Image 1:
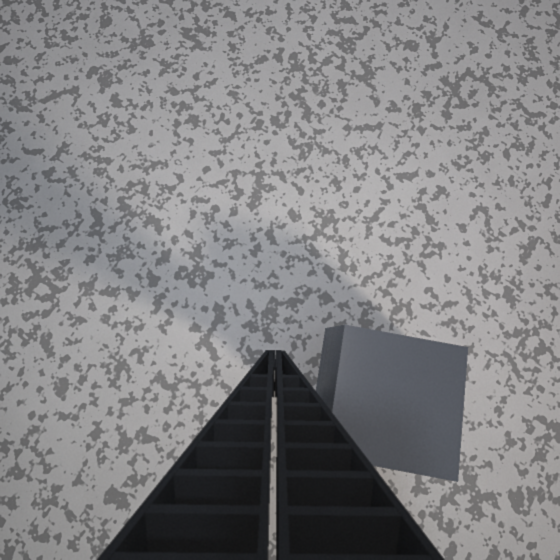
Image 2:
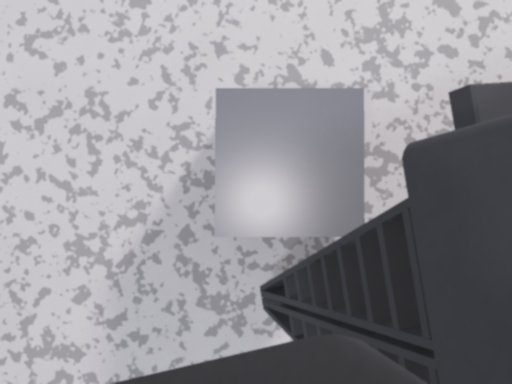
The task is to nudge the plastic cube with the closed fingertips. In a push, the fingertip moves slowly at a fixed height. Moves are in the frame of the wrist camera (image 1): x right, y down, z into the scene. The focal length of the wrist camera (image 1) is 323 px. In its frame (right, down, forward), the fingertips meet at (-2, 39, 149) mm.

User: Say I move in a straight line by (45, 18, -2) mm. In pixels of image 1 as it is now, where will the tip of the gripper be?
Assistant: (372, 404)

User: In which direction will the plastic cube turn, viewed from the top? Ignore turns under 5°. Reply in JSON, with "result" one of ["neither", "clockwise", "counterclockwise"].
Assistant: {"result": "counterclockwise"}

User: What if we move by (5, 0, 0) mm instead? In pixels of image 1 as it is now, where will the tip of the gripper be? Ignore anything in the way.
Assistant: (284, 363)

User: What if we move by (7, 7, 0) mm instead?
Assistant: (289, 379)
